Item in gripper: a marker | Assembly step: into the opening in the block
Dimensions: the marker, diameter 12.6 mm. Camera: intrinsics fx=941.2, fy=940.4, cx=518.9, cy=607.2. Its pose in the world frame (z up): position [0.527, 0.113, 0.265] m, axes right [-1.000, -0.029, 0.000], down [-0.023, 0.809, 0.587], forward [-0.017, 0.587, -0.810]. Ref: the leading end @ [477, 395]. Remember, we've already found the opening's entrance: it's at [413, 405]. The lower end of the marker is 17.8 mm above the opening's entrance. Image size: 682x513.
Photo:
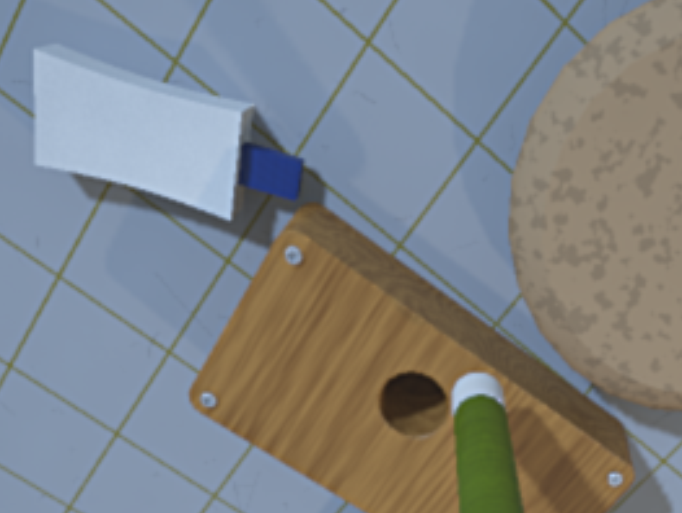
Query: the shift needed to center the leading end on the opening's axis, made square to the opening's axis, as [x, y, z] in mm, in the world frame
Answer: [17.8, 11.1, 0.0]
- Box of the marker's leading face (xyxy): [456, 375, 498, 415]
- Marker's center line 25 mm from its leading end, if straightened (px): [473, 440]
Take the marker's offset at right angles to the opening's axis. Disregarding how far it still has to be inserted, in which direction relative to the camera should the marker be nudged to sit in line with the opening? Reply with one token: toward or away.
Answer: away
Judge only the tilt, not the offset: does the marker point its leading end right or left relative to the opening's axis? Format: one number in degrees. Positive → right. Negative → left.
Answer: -4.6
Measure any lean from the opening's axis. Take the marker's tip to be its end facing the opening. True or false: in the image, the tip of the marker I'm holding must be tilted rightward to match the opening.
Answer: True
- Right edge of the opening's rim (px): [447, 411]
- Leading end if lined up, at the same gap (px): [407, 434]
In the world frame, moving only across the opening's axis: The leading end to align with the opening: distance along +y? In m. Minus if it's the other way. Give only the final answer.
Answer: 0.011
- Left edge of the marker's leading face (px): [456, 392]
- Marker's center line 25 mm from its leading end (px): [482, 439]
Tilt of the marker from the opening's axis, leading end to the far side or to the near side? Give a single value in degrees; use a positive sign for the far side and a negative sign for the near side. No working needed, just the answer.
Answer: 1.6
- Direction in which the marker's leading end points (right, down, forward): [-0.08, -0.58, 0.81]
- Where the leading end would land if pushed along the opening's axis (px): [480, 368]
